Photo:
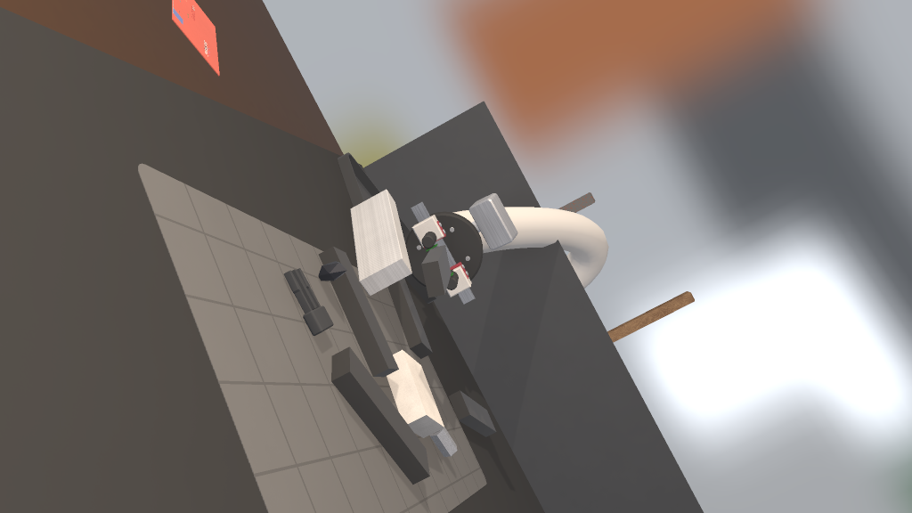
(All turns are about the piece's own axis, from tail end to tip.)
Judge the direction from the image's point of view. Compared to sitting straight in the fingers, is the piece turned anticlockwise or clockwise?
Clockwise

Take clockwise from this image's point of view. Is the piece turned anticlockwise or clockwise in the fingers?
Clockwise

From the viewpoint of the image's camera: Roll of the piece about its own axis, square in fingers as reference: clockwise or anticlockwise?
Clockwise

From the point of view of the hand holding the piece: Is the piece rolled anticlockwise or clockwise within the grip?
Anticlockwise
